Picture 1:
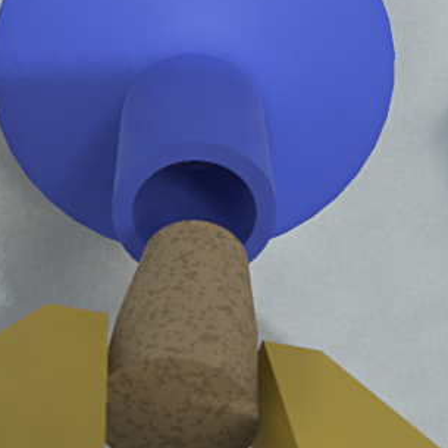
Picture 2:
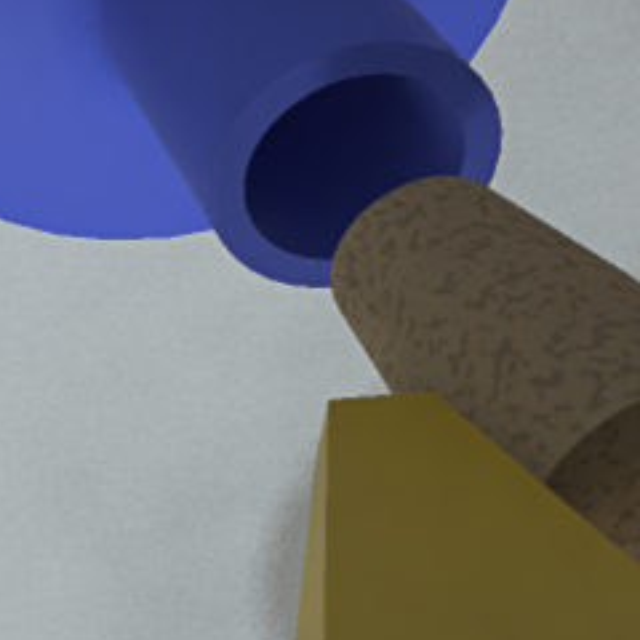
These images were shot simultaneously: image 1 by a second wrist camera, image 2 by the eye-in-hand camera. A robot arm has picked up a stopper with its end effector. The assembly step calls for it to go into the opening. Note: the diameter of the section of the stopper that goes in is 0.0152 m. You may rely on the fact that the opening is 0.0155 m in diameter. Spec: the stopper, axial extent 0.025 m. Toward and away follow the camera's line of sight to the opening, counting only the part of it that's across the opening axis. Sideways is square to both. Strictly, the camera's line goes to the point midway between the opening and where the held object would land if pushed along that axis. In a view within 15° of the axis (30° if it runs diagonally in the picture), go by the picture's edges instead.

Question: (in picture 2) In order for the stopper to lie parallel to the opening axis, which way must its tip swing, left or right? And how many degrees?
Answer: right, 5°

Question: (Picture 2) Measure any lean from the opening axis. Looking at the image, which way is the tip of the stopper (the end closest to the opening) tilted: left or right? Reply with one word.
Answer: left
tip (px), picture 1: x=195, y=264
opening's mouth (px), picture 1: x=194, y=215
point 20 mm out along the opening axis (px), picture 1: x=196, y=314
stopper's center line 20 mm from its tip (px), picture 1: x=179, y=384
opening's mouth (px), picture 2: x=354, y=169
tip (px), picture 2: x=421, y=257
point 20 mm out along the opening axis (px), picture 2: x=489, y=345
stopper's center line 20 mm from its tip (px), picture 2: x=612, y=447
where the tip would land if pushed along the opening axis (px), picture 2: x=353, y=170
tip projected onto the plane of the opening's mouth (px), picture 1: x=194, y=214

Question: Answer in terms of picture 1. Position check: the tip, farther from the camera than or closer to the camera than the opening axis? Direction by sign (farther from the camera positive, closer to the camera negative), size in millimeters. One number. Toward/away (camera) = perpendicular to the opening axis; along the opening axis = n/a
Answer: 0.0
